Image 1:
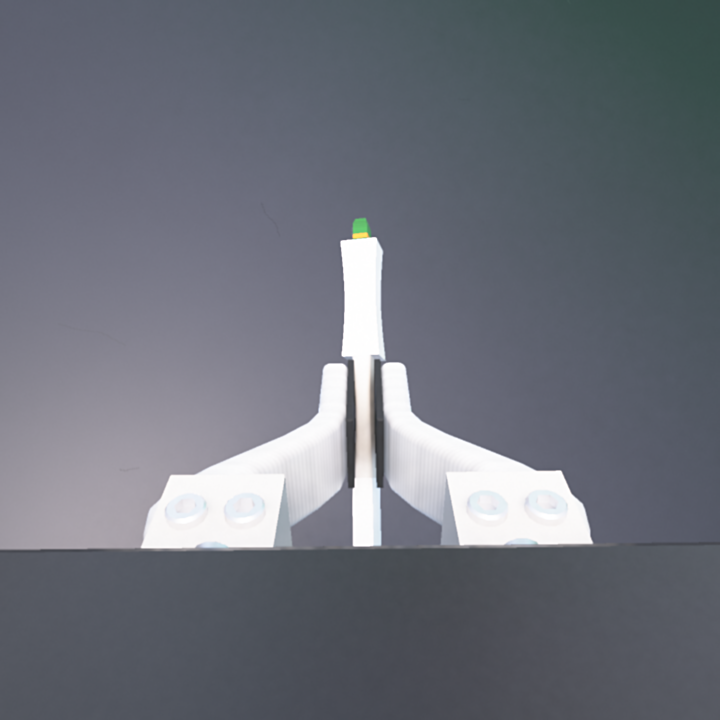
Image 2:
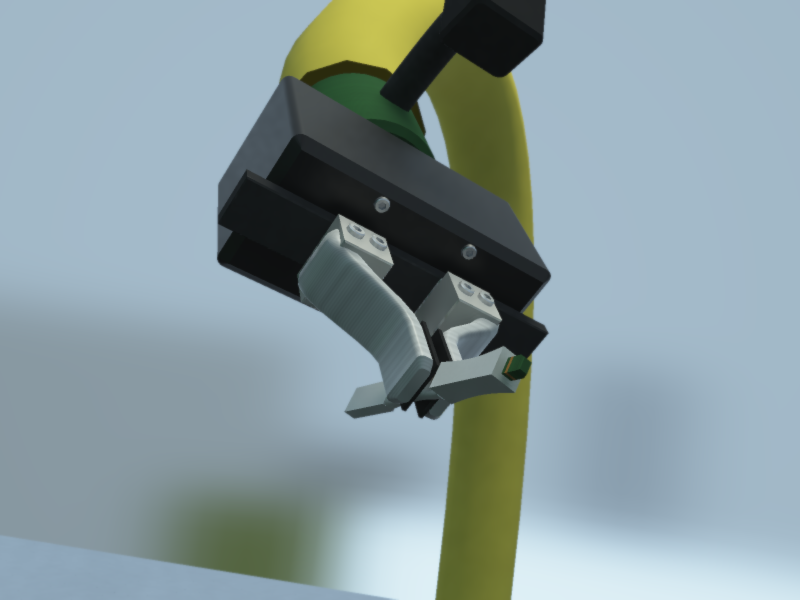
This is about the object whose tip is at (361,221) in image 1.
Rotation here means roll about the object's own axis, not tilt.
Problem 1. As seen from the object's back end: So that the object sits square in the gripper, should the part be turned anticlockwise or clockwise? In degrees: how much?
clockwise, 12°

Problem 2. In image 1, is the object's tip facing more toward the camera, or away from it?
away

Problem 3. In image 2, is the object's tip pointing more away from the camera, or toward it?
toward
